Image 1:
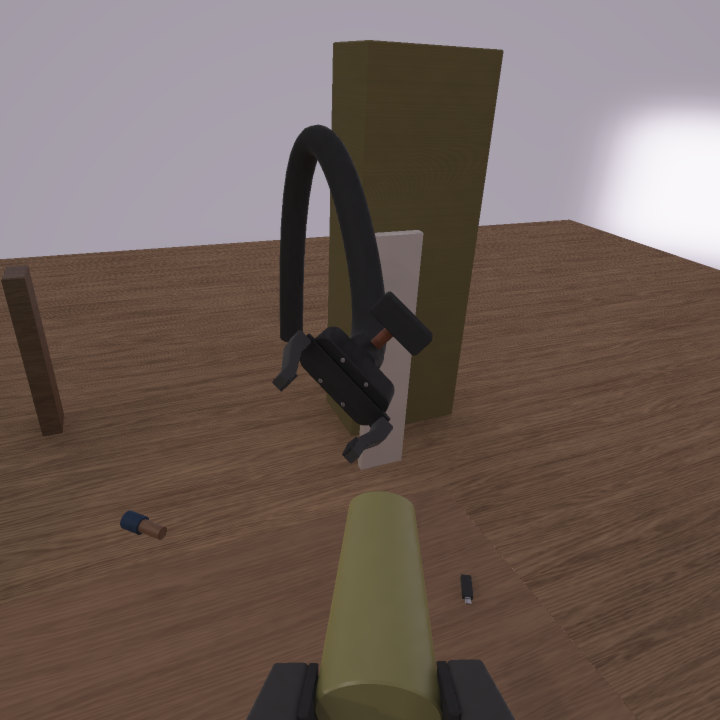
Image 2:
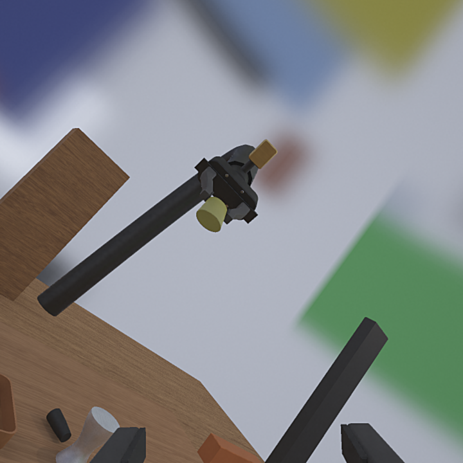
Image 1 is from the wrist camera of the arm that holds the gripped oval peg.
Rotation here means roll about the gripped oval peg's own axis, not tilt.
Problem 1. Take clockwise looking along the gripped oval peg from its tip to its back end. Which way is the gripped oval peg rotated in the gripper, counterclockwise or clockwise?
counterclockwise
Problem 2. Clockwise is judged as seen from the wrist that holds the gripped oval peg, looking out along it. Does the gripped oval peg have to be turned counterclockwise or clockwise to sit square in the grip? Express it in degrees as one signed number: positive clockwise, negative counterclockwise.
-5
